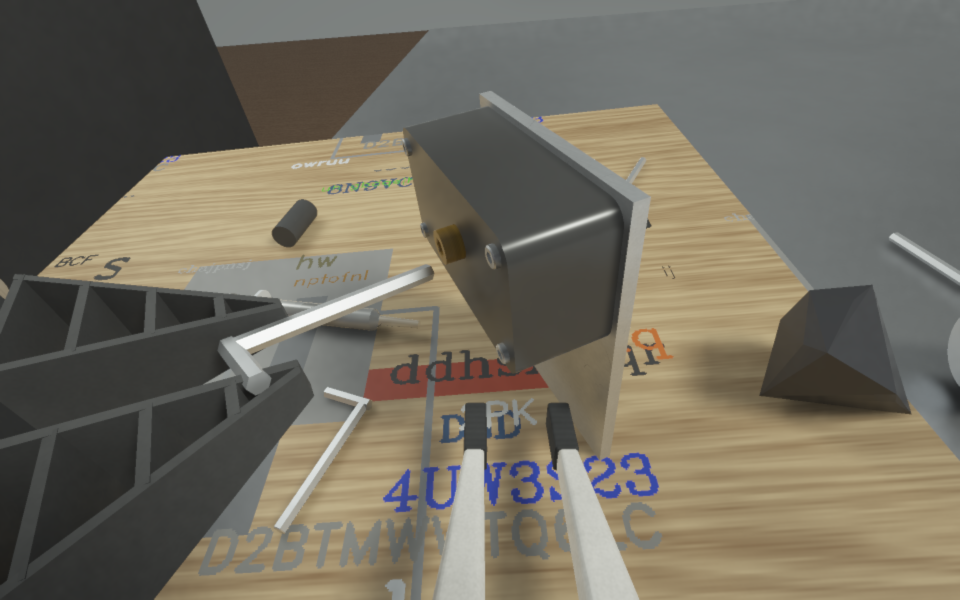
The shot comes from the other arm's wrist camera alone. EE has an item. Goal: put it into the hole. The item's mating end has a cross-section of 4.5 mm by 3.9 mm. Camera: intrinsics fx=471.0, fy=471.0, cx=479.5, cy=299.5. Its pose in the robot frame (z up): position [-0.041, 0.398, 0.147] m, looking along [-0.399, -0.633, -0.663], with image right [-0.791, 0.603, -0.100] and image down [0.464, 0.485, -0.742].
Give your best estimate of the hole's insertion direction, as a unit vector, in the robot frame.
[-0.97, 0.25, 0.00]

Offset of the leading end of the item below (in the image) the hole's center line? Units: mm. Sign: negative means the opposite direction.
5

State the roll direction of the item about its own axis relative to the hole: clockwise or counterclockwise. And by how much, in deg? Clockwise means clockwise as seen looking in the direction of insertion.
Can't tell exactly from this view: probably between 7° clockwise and 21° counterclockwise. A closer look or another angle would help.

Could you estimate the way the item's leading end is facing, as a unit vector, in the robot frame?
[-0.98, -0.07, -0.18]

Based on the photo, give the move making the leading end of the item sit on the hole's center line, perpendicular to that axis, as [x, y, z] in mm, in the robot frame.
[0.1, 0.5, 6.7]

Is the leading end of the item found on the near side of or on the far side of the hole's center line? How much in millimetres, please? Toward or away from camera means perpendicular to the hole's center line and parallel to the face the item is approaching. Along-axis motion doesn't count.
4 mm to the far side

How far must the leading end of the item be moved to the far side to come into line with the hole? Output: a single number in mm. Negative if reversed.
-4

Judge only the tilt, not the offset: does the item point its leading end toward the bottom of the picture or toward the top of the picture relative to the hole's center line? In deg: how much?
2° up

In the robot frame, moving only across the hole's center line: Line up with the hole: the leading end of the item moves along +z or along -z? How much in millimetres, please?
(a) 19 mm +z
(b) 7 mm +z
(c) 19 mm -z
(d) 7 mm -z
b

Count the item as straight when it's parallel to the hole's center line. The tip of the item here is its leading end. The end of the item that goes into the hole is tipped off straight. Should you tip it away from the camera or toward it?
toward

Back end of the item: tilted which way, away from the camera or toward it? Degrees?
Toward the camera, 21°

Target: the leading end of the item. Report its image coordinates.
(430, 271)

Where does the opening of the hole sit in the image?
(439, 247)

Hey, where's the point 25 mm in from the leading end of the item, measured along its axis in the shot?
(344, 305)

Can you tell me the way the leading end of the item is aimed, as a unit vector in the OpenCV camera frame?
[0.75, -0.35, 0.55]

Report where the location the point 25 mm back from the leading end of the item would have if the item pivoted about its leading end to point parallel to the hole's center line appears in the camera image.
(337, 302)

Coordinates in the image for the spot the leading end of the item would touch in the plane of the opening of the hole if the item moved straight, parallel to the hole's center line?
(443, 267)
